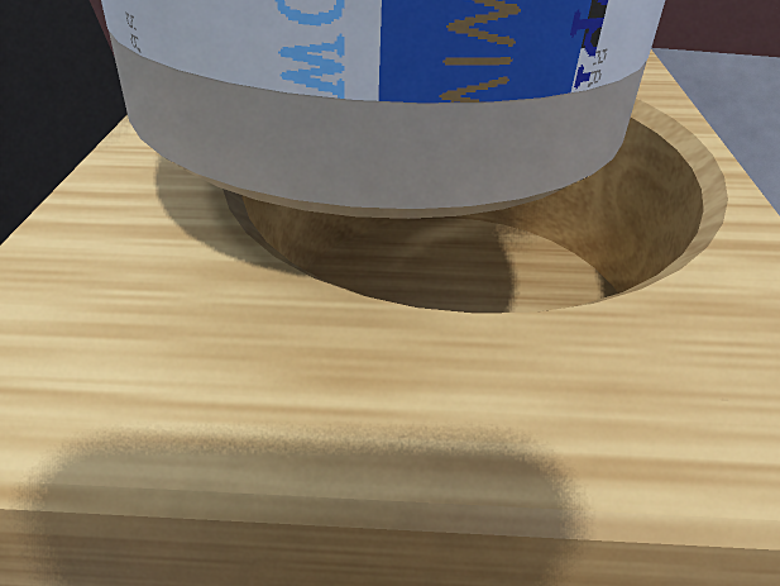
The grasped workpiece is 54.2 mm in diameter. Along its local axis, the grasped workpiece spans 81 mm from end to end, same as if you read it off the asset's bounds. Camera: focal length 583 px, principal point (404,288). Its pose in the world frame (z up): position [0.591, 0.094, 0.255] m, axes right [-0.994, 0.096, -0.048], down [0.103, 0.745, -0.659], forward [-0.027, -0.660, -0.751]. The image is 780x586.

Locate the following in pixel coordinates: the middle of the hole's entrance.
(467,149)
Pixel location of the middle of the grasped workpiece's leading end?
(381,112)
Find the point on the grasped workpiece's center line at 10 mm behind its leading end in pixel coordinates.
(384,20)
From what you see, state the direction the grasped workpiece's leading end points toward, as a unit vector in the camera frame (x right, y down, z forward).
[-0.06, 0.80, 0.59]
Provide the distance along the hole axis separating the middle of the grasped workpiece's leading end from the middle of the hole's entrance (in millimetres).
7.2 mm
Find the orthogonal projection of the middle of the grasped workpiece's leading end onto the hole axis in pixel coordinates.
(471,96)
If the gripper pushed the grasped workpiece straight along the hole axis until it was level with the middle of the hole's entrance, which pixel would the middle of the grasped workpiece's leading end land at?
(383,166)
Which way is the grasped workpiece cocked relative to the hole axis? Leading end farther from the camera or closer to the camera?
Closer
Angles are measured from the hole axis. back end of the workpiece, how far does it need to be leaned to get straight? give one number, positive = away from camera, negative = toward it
-4.6°
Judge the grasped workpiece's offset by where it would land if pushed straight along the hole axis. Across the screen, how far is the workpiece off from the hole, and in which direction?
10.8 mm to the left
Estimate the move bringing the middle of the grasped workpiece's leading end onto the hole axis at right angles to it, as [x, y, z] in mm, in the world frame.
[-11.3, -3.5, -1.1]
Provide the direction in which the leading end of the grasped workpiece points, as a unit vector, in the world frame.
[0.13, 0.20, -0.97]
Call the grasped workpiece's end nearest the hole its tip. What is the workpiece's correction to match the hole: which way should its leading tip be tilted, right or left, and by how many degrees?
Right, 3.3 degrees
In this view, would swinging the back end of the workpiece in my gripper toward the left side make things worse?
No
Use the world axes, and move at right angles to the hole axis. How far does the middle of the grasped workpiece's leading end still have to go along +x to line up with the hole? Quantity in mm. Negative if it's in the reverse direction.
-11.3
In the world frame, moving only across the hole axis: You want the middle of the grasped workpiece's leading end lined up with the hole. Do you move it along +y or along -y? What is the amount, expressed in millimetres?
-y, 3.5 mm
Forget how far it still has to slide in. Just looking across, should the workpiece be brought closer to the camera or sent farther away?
farther away
